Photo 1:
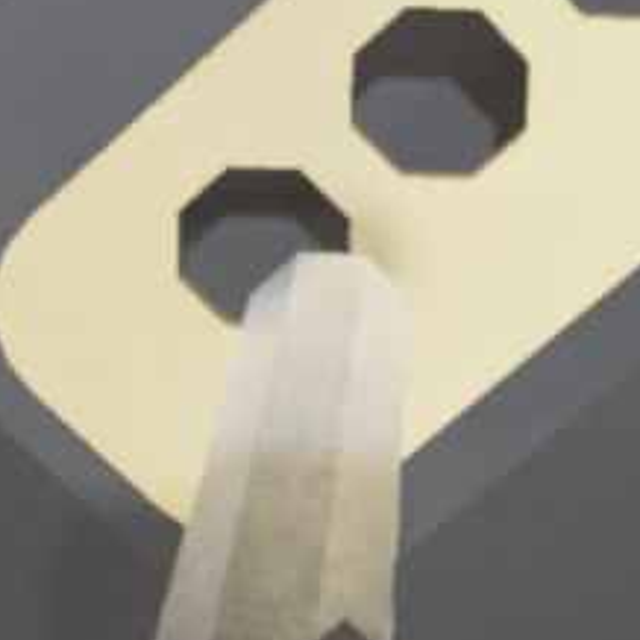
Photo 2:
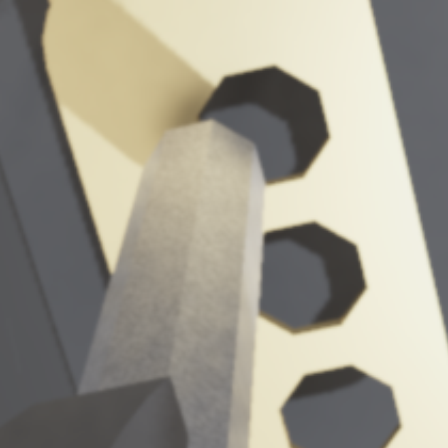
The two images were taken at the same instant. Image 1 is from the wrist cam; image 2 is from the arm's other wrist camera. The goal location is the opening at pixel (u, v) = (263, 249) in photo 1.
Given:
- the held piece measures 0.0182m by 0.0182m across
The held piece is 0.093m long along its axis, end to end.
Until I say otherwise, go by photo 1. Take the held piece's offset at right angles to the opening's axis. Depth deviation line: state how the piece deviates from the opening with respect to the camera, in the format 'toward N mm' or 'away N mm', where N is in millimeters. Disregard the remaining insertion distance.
away 3.8 mm
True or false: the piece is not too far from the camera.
False
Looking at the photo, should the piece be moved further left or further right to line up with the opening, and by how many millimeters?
Further left, 9.7 mm
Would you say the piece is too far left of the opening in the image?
No
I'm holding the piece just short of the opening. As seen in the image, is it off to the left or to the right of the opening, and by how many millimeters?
To the right, 9.7 mm
